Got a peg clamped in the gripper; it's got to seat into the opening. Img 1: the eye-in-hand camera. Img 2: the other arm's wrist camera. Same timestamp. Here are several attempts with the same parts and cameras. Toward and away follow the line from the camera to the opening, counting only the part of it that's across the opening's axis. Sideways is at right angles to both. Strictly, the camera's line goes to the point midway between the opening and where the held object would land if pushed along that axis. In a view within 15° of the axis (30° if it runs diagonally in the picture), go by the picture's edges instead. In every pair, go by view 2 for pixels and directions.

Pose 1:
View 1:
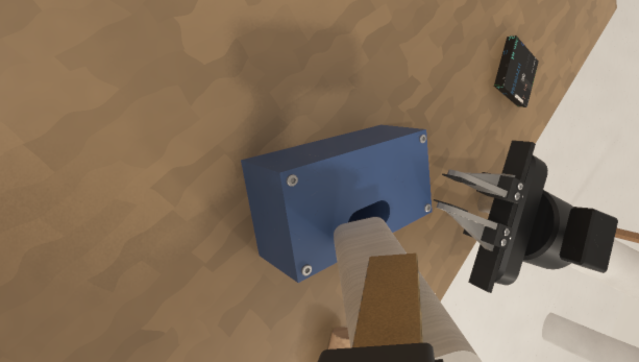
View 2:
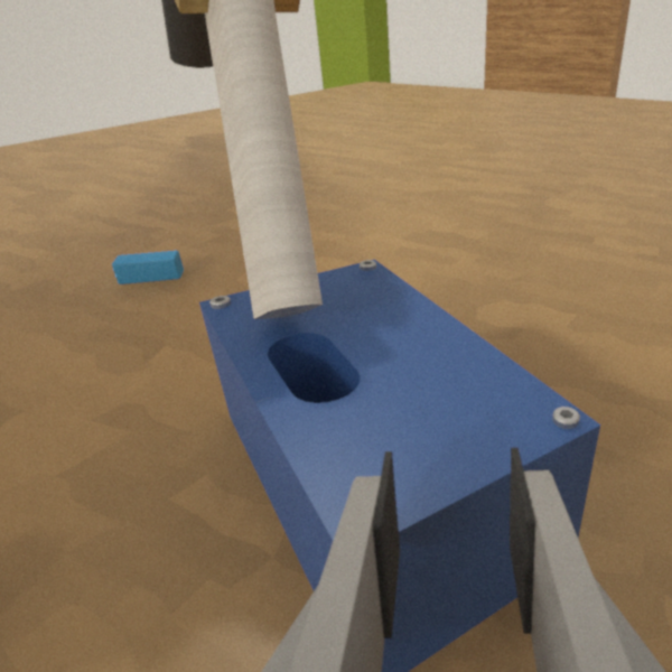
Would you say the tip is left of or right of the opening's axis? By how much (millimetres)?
left, 4.3 mm
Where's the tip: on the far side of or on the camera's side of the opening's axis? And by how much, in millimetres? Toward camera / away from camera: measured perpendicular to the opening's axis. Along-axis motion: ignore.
far side, 14.3 mm
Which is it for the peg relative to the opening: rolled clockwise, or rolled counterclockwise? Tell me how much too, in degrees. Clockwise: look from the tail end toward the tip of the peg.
0 degrees
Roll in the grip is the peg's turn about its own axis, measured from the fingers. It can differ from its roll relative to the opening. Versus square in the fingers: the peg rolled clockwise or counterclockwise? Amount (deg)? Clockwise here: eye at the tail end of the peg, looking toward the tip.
counterclockwise, 2 degrees
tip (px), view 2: (286, 312)
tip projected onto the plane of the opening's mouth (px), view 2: (291, 339)

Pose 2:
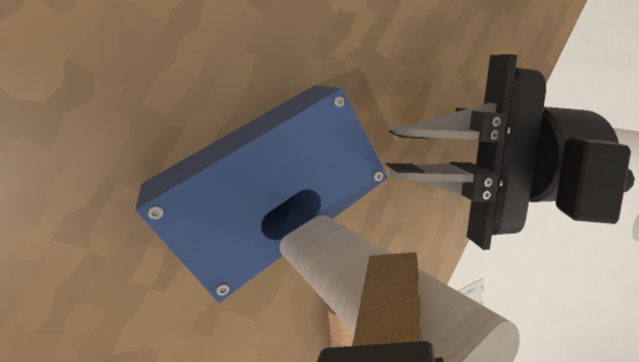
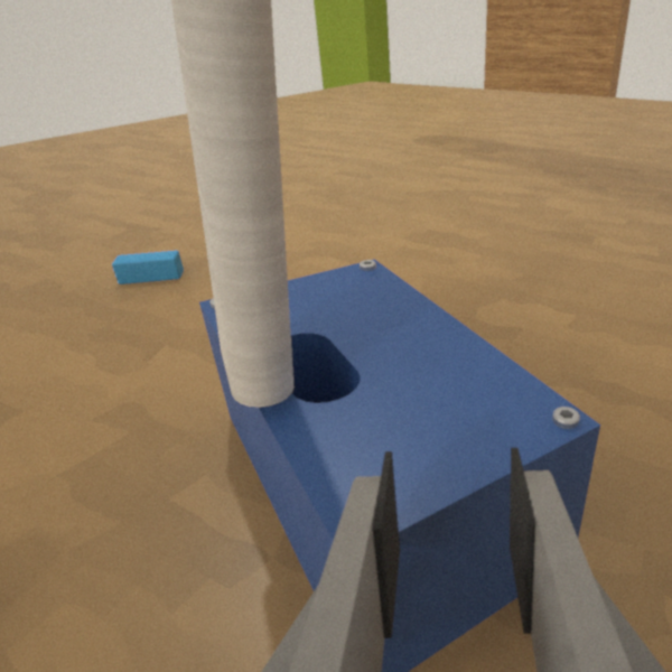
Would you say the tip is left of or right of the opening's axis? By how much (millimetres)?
left, 13.5 mm
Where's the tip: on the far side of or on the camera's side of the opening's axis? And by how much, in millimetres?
camera's side, 3.0 mm
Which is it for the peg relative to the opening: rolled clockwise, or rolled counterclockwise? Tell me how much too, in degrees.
clockwise, 7 degrees
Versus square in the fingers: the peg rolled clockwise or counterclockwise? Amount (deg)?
counterclockwise, 15 degrees
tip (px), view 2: (256, 366)
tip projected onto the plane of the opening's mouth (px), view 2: (259, 381)

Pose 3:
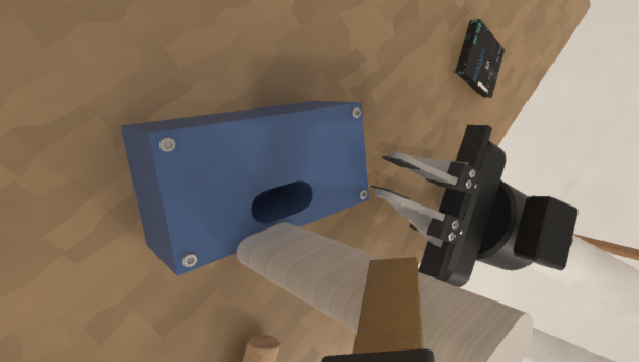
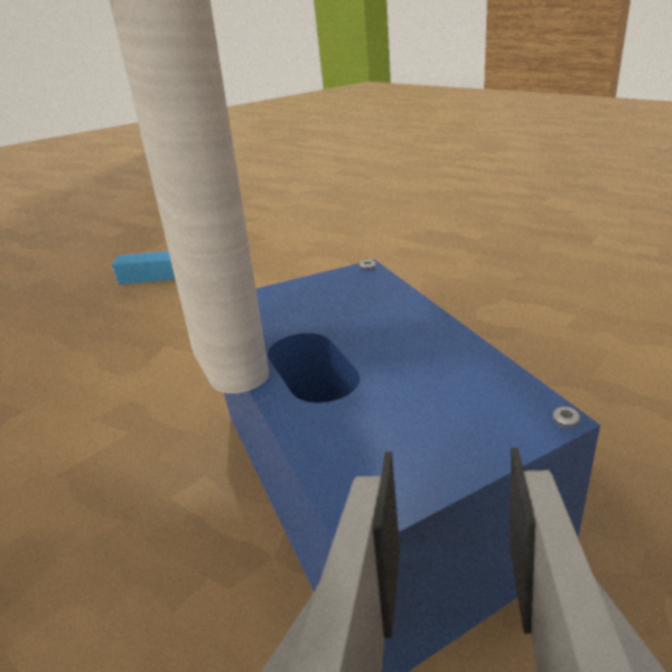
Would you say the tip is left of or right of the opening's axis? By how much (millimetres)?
left, 20.0 mm
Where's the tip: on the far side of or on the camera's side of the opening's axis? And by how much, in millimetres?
far side, 8.6 mm
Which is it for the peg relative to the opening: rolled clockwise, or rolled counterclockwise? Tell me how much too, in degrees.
counterclockwise, 2 degrees
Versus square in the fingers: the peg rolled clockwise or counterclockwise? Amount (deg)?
0 degrees
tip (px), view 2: (229, 360)
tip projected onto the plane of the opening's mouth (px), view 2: (230, 363)
